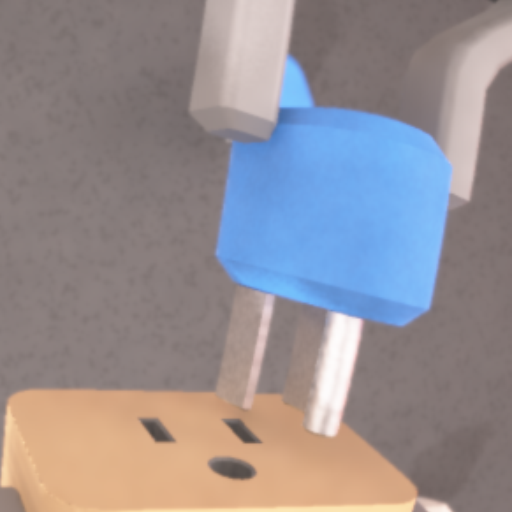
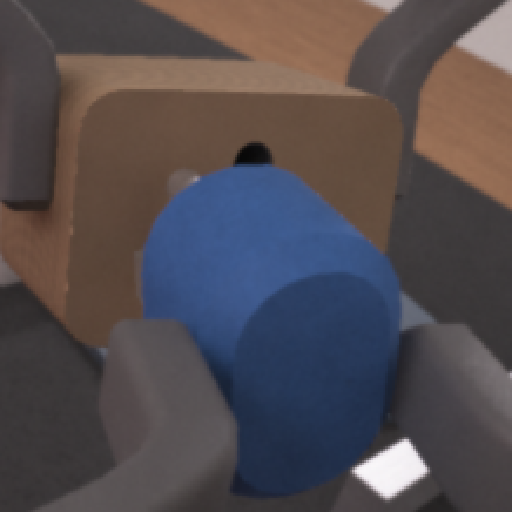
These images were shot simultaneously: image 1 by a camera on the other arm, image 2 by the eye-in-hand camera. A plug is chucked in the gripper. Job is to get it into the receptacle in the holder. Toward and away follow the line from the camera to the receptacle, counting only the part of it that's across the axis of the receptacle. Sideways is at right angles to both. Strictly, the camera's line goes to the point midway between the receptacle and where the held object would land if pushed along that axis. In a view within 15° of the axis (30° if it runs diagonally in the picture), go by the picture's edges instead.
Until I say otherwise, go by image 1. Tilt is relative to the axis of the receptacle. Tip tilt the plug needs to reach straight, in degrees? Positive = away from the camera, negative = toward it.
+9°

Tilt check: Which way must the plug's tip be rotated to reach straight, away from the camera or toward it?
The tip must be rotated 9° away from the camera.

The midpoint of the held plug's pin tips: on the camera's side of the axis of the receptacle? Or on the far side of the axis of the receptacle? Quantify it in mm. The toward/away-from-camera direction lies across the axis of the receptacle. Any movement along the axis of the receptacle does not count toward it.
far side, 7 mm

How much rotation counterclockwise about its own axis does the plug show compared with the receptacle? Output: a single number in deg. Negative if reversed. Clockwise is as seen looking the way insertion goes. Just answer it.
12

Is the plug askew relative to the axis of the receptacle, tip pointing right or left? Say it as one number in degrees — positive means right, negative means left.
-2

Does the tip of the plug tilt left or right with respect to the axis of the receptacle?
left

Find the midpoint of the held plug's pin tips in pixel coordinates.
(289, 418)

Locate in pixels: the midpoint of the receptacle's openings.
(214, 446)

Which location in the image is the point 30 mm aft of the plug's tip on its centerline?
(334, 193)

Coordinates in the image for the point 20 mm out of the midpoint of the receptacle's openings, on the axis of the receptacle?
(240, 294)

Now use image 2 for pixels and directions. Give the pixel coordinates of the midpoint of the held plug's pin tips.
(184, 226)

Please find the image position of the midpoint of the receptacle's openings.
(248, 207)

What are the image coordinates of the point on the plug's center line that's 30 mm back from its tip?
(276, 343)

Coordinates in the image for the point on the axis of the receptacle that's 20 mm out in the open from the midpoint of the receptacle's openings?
(329, 254)

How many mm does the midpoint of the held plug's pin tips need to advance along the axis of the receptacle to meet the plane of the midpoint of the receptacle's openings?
3 mm

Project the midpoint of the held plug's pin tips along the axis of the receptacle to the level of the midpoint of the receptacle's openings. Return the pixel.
(172, 219)

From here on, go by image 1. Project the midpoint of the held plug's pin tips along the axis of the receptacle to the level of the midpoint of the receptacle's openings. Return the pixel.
(284, 442)
